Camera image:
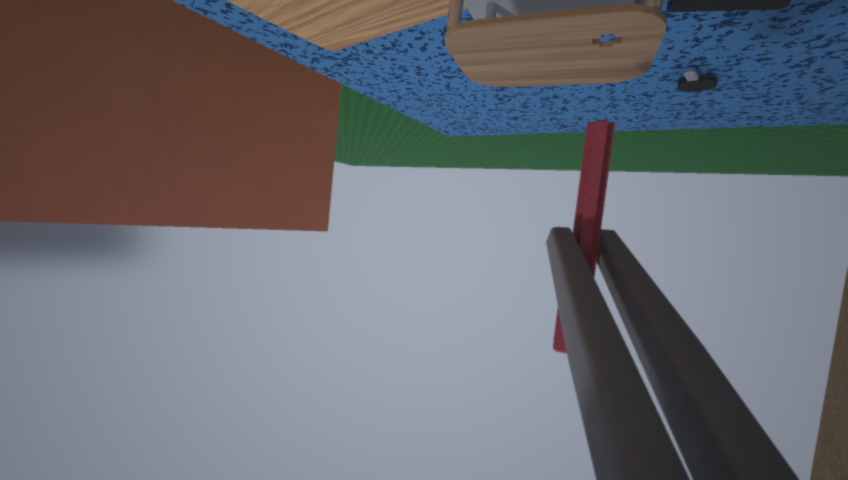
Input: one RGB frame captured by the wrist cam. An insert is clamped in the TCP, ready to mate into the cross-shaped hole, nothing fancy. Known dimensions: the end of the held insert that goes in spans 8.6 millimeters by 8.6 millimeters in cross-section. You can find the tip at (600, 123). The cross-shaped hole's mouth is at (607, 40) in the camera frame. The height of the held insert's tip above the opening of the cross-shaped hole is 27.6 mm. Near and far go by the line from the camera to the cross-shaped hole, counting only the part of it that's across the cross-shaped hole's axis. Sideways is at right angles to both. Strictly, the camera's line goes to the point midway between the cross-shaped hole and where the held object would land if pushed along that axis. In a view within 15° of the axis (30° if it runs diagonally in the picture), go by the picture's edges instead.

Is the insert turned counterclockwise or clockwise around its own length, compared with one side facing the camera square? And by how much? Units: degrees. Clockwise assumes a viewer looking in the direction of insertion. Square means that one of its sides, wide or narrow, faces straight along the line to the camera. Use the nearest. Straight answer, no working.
clockwise, 3.6°
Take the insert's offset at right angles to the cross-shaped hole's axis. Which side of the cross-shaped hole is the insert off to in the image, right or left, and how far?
Right, 1.4 mm
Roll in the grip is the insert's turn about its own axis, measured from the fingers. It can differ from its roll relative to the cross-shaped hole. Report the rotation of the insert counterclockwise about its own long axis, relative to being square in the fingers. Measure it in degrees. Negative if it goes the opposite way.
22.1
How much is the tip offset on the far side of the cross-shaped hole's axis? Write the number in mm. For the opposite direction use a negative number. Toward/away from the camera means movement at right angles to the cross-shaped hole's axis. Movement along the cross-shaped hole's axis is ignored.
-0.6
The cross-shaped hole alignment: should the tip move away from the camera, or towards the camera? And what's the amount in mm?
away, 0.6 mm
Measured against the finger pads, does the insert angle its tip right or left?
right
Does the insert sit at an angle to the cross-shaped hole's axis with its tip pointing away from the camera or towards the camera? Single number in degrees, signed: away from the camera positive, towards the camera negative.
0.0
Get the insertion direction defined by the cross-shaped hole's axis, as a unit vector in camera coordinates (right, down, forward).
[0.11, -0.99, -0.06]
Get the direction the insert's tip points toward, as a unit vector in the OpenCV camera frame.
[0.11, -0.99, -0.06]
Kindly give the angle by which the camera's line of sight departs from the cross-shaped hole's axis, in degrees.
65.2°
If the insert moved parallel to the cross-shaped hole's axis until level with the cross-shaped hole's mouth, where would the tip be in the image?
(611, 39)
